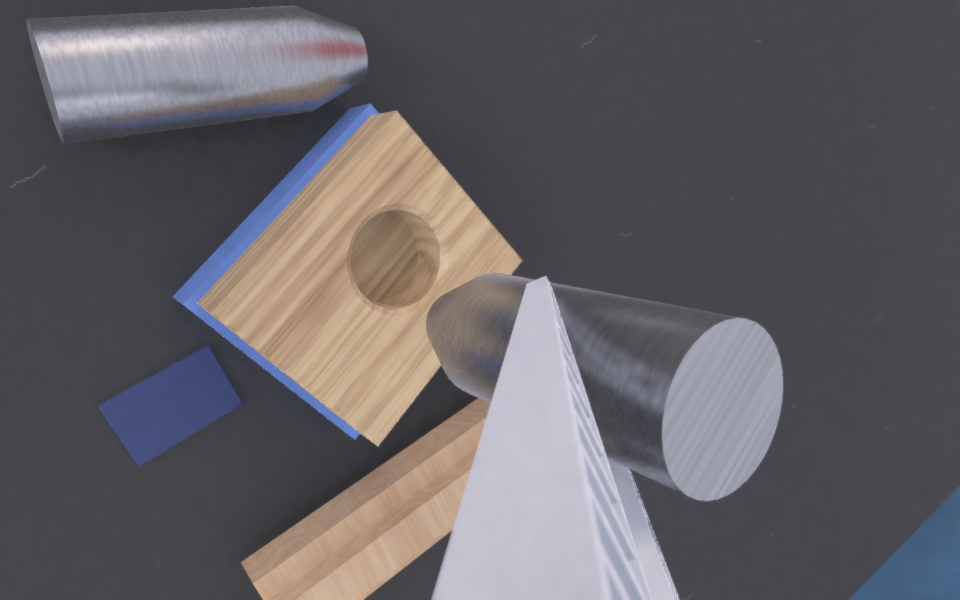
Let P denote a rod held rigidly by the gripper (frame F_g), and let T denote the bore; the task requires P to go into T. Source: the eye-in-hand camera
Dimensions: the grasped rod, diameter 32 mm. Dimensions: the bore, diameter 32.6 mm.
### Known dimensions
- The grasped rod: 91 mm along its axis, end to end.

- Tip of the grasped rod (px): [453, 322]
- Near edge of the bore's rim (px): [355, 247]
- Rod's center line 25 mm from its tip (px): [504, 339]
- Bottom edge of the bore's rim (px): [387, 308]
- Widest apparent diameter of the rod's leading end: 62 px
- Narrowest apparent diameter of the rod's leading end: 52 px
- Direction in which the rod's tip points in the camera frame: [-0.55, -0.14, 0.82]
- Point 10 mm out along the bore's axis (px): [414, 263]
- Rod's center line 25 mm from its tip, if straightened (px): [504, 339]
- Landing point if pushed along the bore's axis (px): [391, 302]
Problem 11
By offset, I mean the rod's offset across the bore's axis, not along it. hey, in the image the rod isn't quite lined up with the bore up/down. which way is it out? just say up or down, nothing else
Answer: down
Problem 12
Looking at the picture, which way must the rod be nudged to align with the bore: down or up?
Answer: Up
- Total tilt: 0°
